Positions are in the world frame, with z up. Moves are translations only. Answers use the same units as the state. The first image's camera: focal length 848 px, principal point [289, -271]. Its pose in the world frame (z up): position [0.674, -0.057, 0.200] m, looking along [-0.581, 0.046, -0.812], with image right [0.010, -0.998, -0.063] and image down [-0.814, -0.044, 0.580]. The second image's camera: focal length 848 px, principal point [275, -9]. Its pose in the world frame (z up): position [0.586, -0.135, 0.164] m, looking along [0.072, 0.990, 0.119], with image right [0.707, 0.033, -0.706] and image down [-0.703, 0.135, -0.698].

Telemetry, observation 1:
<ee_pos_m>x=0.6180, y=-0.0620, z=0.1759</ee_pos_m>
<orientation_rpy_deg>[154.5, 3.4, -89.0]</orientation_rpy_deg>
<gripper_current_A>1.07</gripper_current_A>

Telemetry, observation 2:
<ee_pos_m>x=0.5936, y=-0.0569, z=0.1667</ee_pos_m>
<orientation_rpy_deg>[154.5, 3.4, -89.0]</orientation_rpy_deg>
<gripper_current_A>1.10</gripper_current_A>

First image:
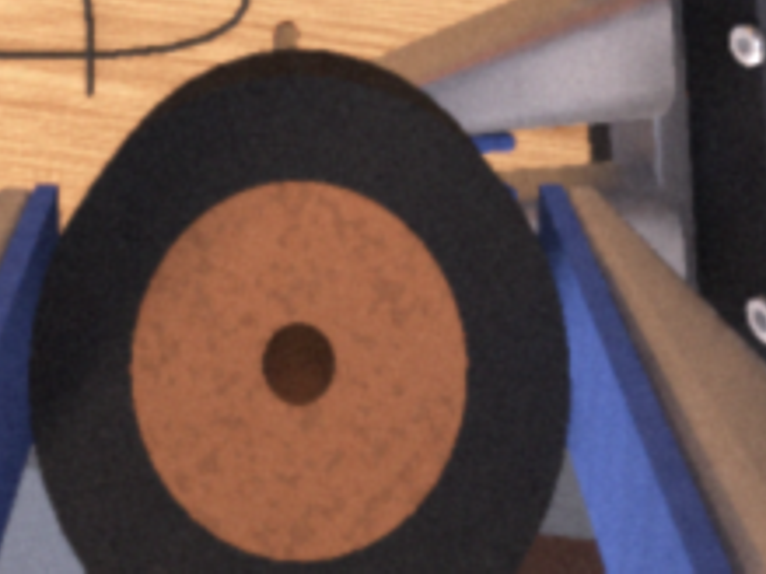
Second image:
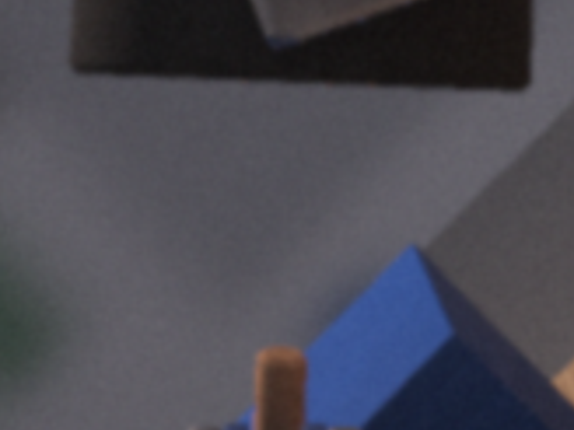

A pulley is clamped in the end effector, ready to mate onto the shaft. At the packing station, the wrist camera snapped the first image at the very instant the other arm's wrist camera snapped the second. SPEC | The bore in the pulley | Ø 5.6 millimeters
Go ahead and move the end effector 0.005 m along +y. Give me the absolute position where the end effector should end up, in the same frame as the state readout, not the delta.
x=0.5936, y=-0.0519, z=0.1667
